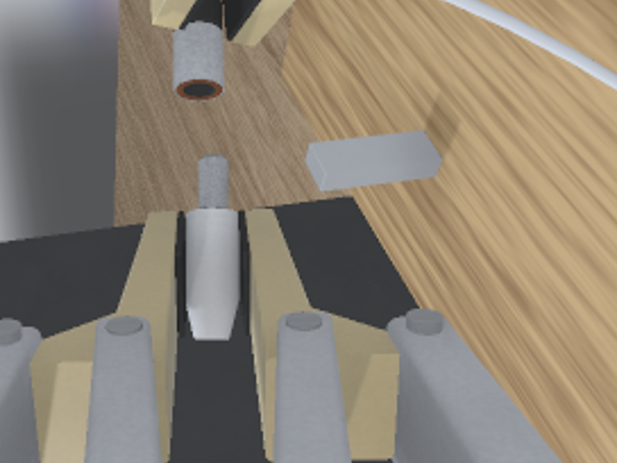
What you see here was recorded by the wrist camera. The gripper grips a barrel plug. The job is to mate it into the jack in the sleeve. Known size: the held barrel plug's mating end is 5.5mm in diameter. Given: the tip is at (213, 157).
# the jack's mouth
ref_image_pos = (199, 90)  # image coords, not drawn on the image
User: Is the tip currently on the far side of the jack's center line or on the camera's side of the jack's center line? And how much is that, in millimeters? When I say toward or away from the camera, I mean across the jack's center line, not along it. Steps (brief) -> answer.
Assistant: Tip at (213, 157), jack at (199, 90)
Gap along the axis ≈ 14.2 mm
Pushed straight in, it lands at (211, 88)
Its miss has a component of 1.7 px towards the camera
Scale that way ≈ 2.31 px/mm
Offset = 1.7 / 2.31 = 0.7 mm
So: Camera's side, 0.7 mm
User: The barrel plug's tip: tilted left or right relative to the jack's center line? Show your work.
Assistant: Tip at (213, 157)
30 mm back along its center line: (211, 317)
If it were straight, that would be at (217, 314)
The difference has a component of 6.1 px left
At about 5.59 px/mm, that's 6.1 / 5.59 = 1.1 mm
Its rear end leans asin(1.1 / 30) = 2° that way, so its tip points right
So: Right
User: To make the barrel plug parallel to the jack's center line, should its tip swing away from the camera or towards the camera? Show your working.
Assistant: Tip at (213, 157)
30 mm back along its center line: (211, 317)
If it were straight, that would be at (217, 314)
The difference has a component of 2.8 px away from the camera
At about 1.07 px/mm, that's 2.8 / 1.07 = 2.6 mm
Its rear end leans asin(2.6 / 30) = 5° that way, so its tip points towards the camera
So: Away
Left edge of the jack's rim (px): (183, 90)
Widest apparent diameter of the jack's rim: 32 px
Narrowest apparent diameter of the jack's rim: 14 px
